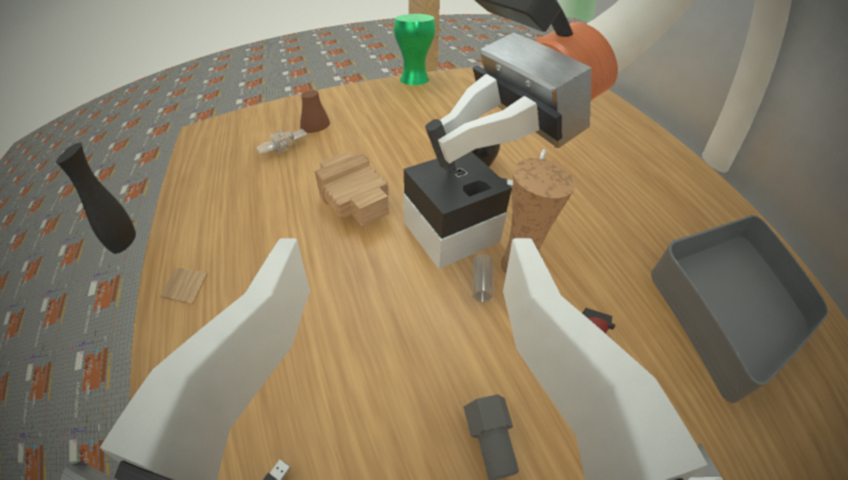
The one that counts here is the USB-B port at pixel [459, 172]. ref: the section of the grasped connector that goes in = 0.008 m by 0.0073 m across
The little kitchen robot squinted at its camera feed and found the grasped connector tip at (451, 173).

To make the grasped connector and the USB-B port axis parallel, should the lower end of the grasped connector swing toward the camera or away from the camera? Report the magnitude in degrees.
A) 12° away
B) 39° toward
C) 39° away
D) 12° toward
D

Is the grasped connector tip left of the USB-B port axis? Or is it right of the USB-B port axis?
left

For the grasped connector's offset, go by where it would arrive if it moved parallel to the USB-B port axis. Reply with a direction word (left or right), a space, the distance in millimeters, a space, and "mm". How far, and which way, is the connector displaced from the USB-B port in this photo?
left 7 mm

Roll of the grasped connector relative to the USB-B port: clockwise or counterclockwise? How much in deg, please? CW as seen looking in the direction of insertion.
Can't tell exactly from this view: probably between 25° clockwise and 15° counterclockwise. I'd look again from closer, or from another side.

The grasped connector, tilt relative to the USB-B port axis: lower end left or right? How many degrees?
right, 16°

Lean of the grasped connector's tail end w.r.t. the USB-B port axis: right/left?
left

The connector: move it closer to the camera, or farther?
Farther

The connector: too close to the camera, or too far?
Too close

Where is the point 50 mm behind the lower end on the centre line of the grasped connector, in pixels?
(434, 126)

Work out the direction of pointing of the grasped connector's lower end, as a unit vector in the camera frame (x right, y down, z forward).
[0.29, 0.52, 0.81]
